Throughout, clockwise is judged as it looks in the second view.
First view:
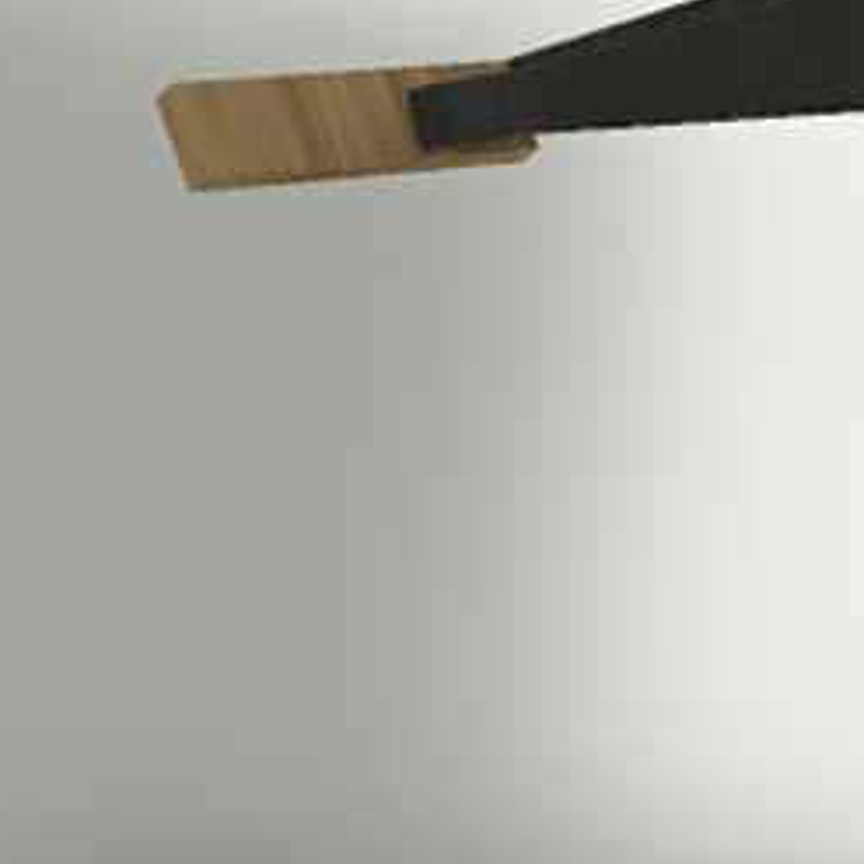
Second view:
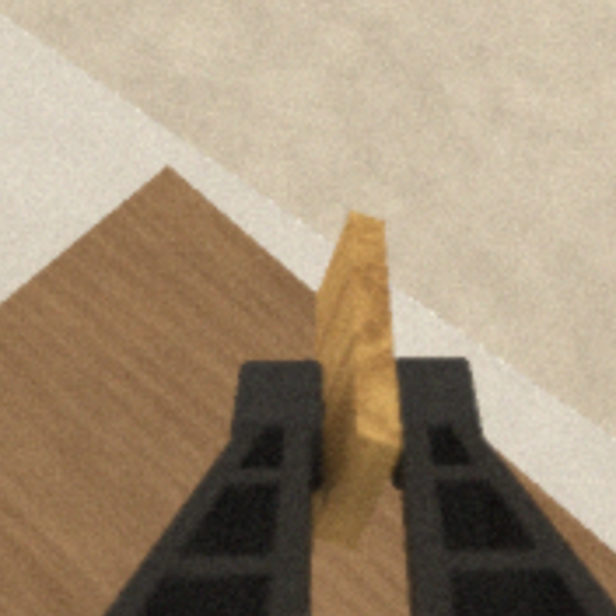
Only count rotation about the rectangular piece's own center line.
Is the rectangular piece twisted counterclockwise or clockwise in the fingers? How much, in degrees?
21° clockwise
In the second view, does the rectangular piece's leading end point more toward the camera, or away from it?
Away
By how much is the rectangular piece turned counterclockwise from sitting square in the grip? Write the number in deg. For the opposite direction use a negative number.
-21
